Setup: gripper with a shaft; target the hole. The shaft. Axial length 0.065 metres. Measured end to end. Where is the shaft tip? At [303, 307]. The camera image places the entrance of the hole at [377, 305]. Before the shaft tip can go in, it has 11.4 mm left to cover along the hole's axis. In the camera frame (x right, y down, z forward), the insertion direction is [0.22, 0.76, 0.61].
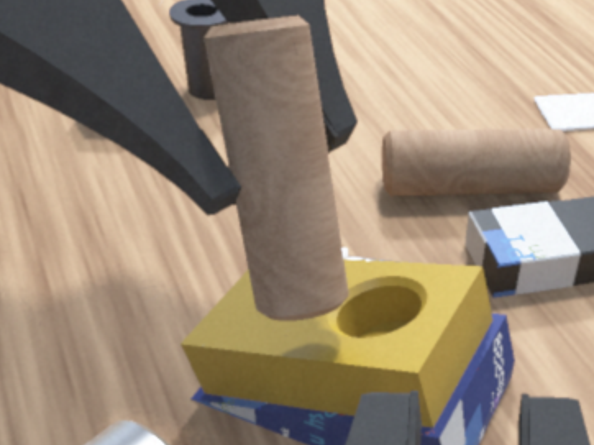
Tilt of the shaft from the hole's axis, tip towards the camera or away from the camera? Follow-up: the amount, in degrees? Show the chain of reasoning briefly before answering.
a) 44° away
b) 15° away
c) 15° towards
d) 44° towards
If it were straight, the shaft would be seen about 58° from end-on
It's seen about 73° from end-on
Its back end leans 73 - 58 = 15° away from the camera, so its tip points towards the camera
So: c

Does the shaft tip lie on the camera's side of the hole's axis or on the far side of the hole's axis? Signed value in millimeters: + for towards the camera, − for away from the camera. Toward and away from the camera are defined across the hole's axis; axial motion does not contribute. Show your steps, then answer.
Tip at [303, 307], hole at [377, 305]
Gap along the axis ≈ 11.4 mm
Pushed straight in, it lands at [317, 344]
Its miss has a component of 18.1 px towards the camera
Scale that way ≈ 2.23 px/mm
Offset = 18.1 / 2.23 = 8.1 mm
So: 8.1

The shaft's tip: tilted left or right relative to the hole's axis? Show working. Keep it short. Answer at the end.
Tip at [303, 307]
50 mm back along its center line: [267, 92]
If it were straight, that would be at [233, 113]
The difference has a component of 37.4 px right
At about 4.71 px/mm, that's 37.4 / 4.71 = 7.9 mm
Its back end leans asin(7.9 / 50) = 9° that way, so its tip points left
So: Left
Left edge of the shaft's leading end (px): [265, 314]
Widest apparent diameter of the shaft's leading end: 77 px
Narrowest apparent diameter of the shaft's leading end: 23 px
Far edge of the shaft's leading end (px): [300, 297]
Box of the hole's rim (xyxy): [334, 279, 420, 333]
